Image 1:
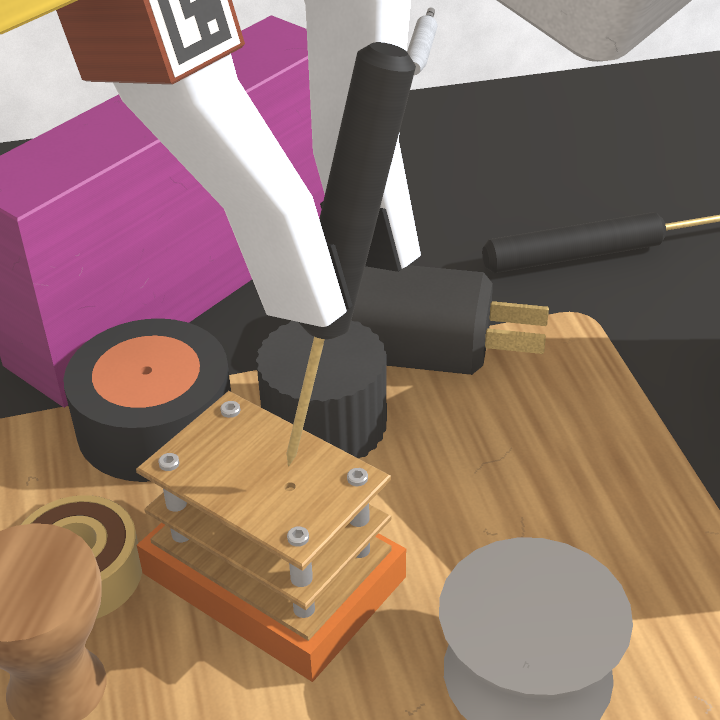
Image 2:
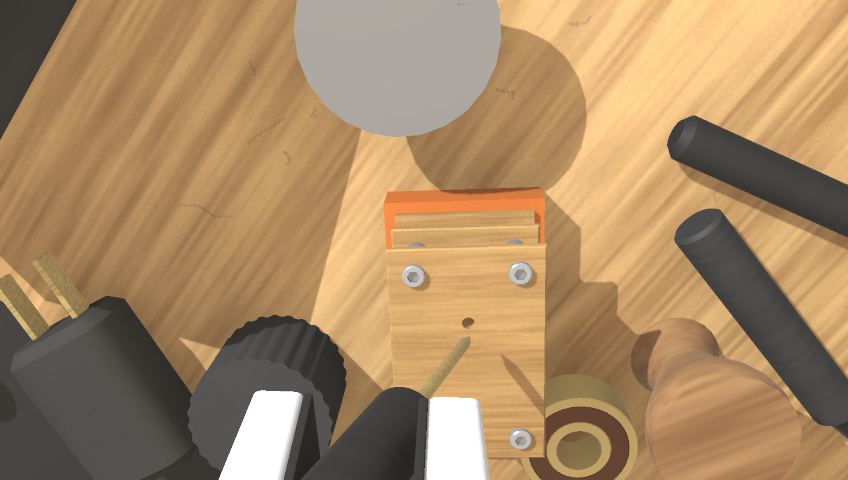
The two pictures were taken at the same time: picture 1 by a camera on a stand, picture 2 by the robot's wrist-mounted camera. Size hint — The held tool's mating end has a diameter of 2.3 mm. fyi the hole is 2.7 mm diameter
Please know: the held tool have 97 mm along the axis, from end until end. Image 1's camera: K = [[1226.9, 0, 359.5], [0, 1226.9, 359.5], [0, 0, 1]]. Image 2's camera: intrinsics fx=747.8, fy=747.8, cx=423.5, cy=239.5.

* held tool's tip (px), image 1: (288, 465)
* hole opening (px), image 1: (289, 486)
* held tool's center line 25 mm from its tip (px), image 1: (310, 374)
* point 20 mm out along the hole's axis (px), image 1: (284, 424)
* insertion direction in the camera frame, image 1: [0.02, 0.75, 0.66]
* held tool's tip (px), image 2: (469, 337)
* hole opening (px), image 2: (468, 323)
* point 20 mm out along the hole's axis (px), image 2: (470, 368)
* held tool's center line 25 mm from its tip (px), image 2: (430, 386)
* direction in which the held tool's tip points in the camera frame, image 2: [0.32, -0.22, 0.92]
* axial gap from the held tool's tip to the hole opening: 7.0 mm
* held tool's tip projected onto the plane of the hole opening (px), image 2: (468, 322)
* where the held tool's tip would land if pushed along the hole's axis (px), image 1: (290, 487)

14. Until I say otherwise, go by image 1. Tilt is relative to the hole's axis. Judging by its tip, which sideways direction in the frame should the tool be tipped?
Right

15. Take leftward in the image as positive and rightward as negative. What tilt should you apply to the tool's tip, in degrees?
-15°

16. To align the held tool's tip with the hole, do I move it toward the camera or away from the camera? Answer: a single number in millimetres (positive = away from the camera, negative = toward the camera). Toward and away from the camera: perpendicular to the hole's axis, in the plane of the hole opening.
0.1

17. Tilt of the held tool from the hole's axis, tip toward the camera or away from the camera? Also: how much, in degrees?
8° toward

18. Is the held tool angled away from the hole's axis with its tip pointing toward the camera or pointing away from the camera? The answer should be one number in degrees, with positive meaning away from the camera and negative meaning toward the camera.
-8
